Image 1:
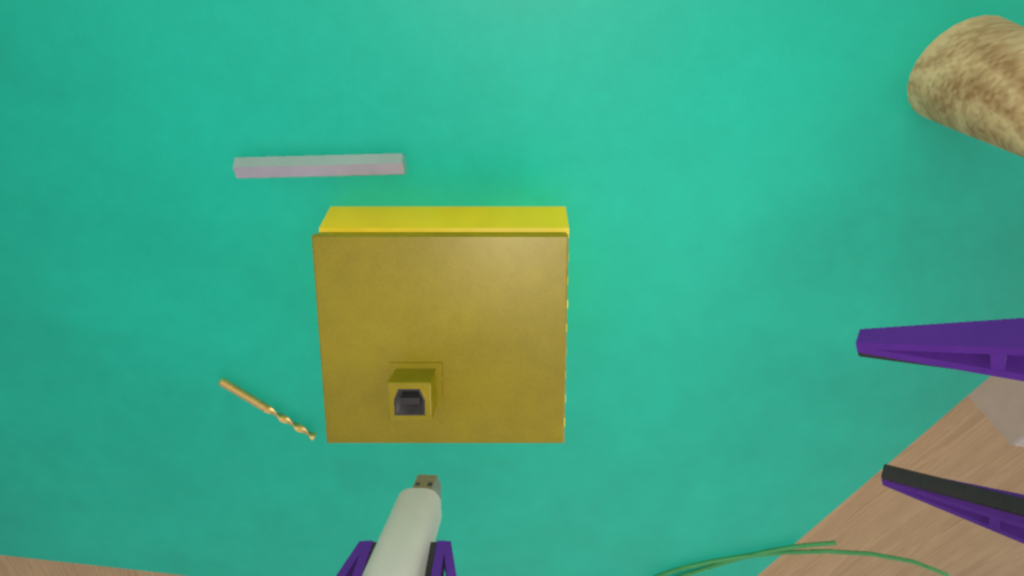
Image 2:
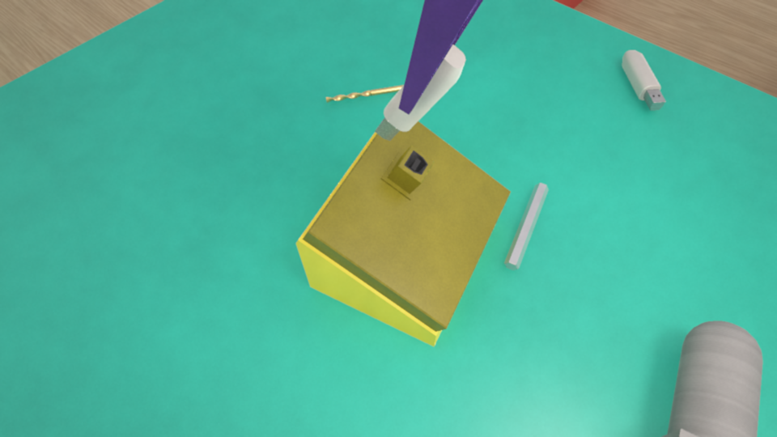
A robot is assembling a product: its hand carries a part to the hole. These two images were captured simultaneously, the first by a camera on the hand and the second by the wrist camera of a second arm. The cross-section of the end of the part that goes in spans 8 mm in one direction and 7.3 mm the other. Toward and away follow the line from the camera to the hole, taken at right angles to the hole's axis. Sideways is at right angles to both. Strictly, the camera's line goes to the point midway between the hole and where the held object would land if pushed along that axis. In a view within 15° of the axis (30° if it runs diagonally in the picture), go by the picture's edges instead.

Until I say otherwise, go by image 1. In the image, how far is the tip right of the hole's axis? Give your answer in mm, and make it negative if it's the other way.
14
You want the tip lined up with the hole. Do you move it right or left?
Left
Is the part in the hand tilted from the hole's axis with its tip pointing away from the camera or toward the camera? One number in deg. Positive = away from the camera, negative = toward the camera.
2
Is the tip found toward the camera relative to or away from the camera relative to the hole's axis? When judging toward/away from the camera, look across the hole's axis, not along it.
Away
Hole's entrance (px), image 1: (409, 402)
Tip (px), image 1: (427, 485)
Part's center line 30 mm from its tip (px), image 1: (404, 549)
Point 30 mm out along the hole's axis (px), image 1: (388, 448)
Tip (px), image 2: (385, 131)
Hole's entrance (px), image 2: (416, 163)
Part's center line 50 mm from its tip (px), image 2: (453, 56)
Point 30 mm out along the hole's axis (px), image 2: (449, 130)
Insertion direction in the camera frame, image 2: [-0.37, 0.32, 0.87]
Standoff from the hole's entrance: 15 mm
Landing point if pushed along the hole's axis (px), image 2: (372, 148)
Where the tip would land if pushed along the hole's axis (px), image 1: (434, 459)
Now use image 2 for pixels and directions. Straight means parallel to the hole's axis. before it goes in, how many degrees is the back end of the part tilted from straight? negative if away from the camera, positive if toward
-2°
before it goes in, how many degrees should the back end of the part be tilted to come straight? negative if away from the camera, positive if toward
+2°
